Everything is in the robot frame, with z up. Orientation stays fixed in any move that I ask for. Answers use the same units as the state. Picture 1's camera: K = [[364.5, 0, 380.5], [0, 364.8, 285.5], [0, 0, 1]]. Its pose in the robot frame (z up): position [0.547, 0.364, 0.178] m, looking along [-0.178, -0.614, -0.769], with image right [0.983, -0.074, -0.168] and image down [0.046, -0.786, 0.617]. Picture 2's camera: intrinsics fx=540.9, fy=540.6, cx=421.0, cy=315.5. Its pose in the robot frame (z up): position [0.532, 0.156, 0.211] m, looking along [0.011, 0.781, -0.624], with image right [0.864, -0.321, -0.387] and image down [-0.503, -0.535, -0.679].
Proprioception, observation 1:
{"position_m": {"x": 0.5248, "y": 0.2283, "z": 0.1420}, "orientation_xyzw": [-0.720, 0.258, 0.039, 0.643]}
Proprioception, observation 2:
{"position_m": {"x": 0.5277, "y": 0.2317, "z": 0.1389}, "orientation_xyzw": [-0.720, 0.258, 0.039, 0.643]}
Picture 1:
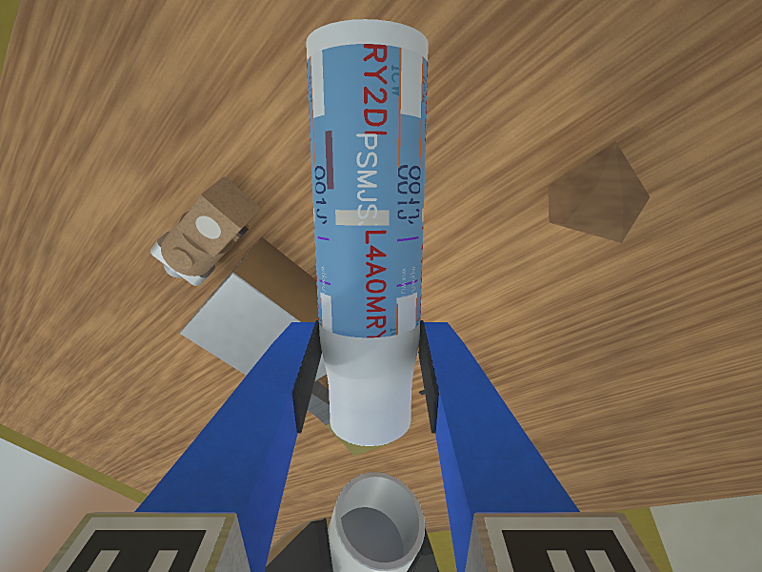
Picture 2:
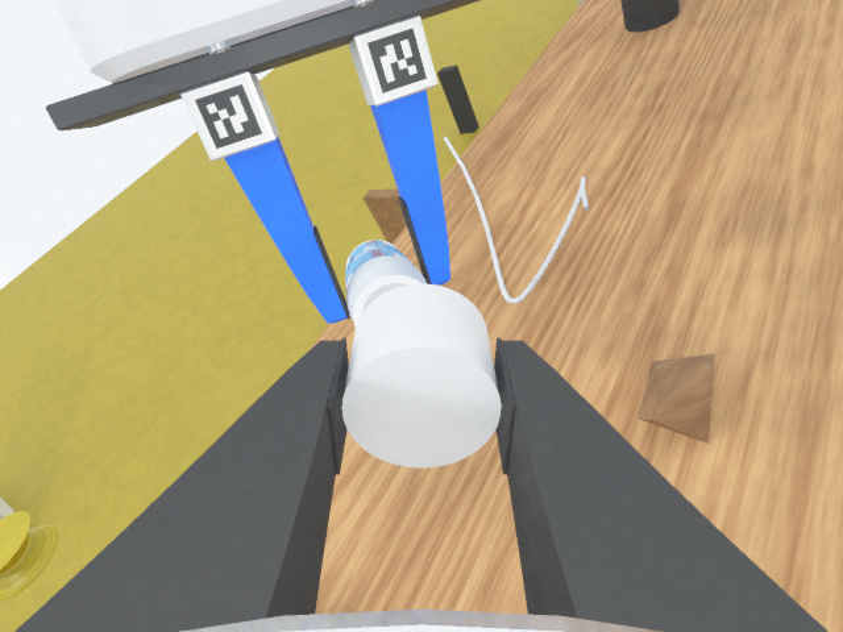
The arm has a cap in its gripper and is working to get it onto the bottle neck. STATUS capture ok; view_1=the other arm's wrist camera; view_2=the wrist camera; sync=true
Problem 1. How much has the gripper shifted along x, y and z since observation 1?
{"x": 0.0029, "y": 0.0034, "z": -0.0031}

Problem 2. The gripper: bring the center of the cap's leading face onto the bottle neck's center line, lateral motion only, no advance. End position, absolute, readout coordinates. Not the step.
{"x": 0.5247, "y": 0.2315, "z": 0.1385}

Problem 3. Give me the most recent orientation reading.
[-0.720, 0.258, 0.039, 0.643]

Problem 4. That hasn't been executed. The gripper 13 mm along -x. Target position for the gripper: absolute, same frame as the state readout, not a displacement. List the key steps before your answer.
Now at {"x": 0.5277, "y": 0.2317, "z": 0.1389}
Move by {"x": -0.0130, "y": 0.0000, "z": 0.0000}
x: 0.5277 - 0.0130 = 0.5147
y: 0.2317 + 0.0000 = 0.2317
z: 0.1389 + 0.0000 = 0.1389
Answer: {"x": 0.5147, "y": 0.2317, "z": 0.1389}
